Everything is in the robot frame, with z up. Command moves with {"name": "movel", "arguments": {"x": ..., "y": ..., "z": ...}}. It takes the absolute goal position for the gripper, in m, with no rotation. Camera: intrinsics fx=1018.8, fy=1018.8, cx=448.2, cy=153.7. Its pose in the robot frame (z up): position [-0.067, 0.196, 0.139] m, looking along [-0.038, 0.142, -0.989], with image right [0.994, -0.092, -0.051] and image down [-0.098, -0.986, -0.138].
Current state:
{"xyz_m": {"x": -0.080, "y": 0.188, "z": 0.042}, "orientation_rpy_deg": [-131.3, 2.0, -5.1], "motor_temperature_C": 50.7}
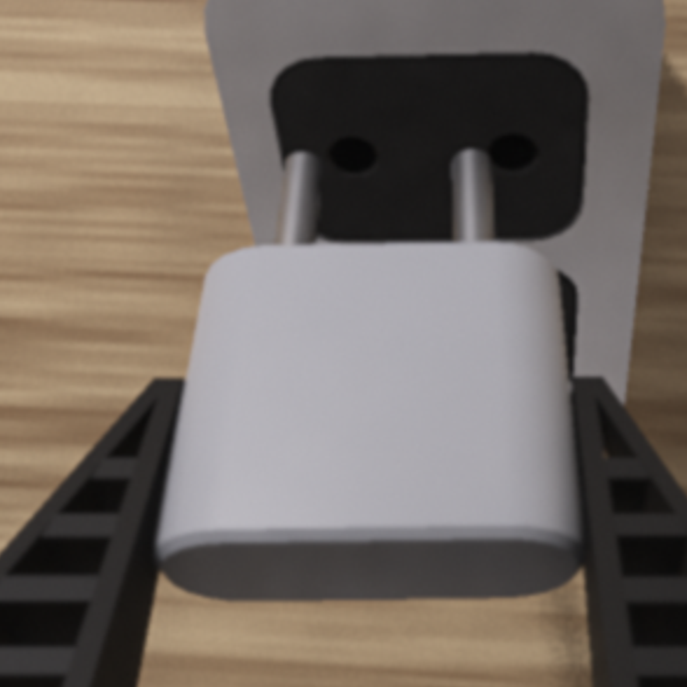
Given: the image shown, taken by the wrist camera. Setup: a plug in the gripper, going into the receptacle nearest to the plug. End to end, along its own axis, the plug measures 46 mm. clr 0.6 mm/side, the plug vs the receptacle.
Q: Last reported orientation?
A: [-131.3, 2.0, -5.1]

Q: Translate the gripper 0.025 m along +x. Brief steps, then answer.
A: Now at {"x": -0.080, "y": 0.188, "z": 0.042}
Move by {"x": 0.025, "y": 0.000, "z": 0.000}
x: -0.080 + 0.025 = -0.055
y: 0.188 + 0.000 = 0.188
z: 0.042 + 0.000 = 0.042
Answer: {"name": "movel", "arguments": {"x": -0.055, "y": 0.188, "z": 0.042}}
